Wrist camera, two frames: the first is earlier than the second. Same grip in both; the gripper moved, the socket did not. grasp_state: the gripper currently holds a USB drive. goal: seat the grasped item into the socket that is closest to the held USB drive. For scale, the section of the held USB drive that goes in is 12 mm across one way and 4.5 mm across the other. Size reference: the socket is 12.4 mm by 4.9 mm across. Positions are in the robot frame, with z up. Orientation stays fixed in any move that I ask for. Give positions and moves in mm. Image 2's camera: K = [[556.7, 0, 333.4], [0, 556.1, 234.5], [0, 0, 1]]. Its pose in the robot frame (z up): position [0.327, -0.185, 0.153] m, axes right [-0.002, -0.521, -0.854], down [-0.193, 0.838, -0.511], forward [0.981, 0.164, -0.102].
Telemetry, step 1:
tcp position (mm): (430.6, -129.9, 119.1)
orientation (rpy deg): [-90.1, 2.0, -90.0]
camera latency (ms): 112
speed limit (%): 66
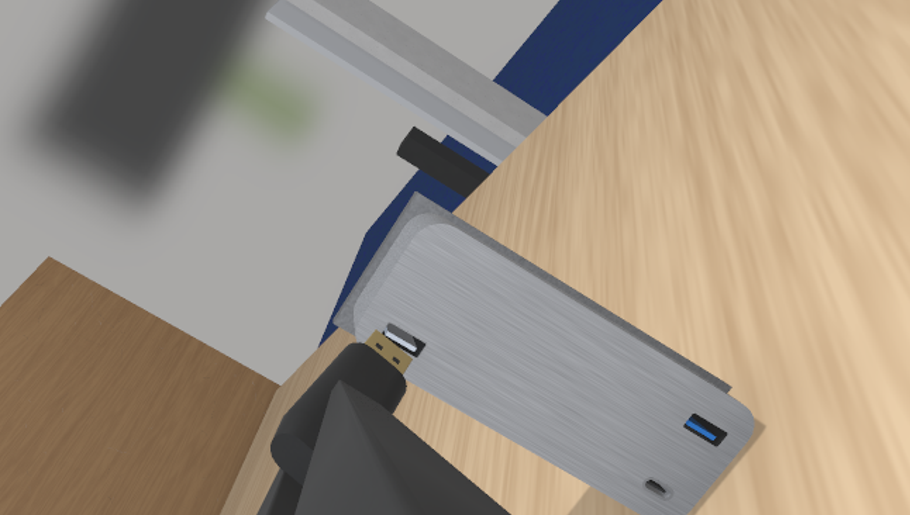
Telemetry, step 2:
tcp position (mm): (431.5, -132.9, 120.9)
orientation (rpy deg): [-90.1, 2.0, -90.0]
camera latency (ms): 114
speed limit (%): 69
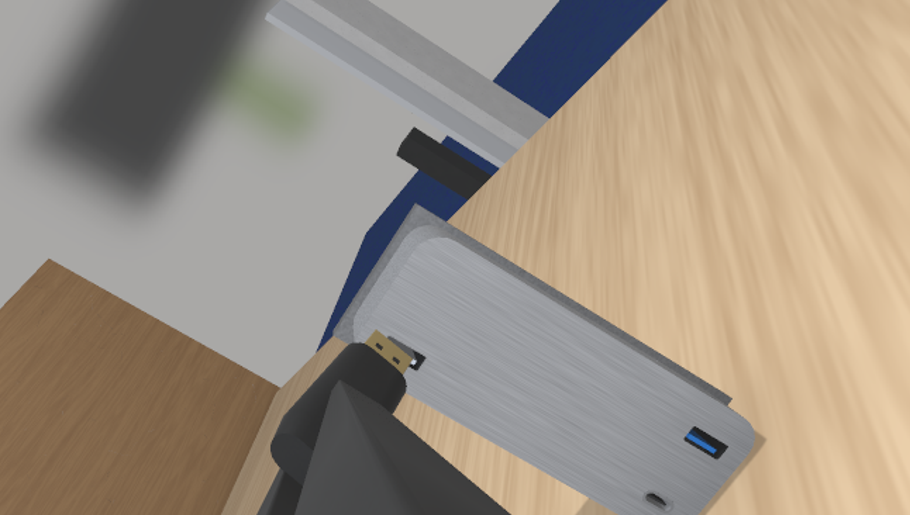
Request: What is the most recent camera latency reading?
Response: 114 ms
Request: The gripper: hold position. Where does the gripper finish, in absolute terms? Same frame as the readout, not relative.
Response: (431.5, -132.9, 120.9)
